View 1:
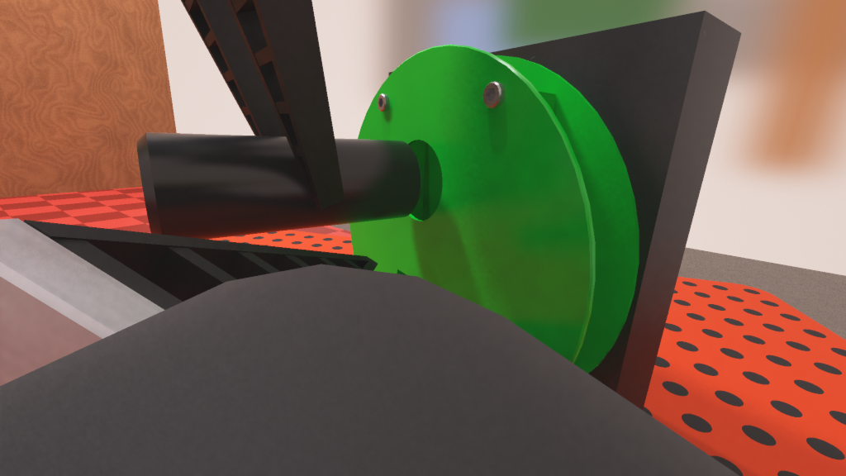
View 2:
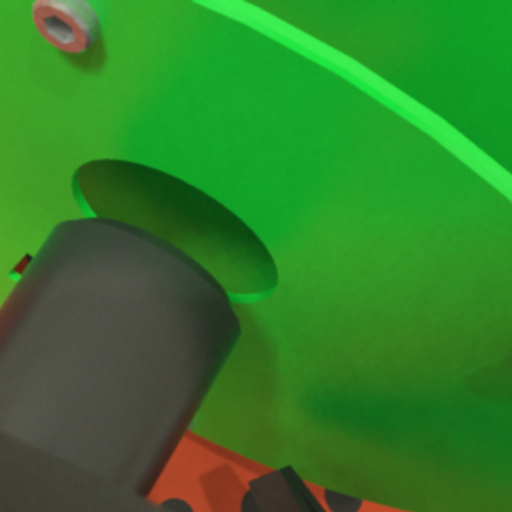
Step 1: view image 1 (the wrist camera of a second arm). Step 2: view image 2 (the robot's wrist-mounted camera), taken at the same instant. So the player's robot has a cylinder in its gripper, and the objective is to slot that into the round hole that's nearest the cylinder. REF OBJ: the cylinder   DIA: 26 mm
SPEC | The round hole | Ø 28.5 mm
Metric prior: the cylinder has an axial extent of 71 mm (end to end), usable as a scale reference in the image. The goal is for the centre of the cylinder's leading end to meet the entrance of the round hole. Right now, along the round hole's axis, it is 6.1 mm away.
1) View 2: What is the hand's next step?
It's lined up and straight, so push it straight in.
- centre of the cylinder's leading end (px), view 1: (403, 179)
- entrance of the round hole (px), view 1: (417, 181)
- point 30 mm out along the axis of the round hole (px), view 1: (337, 185)
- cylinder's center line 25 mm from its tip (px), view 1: (334, 182)
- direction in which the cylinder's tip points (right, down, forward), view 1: [0.81, -0.13, 0.57]
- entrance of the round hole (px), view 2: (170, 235)
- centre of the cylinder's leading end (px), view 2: (150, 274)
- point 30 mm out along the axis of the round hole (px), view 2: (43, 438)
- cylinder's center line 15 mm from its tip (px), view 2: (86, 376)
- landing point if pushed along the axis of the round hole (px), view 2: (174, 235)
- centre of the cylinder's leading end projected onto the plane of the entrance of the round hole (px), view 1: (418, 178)
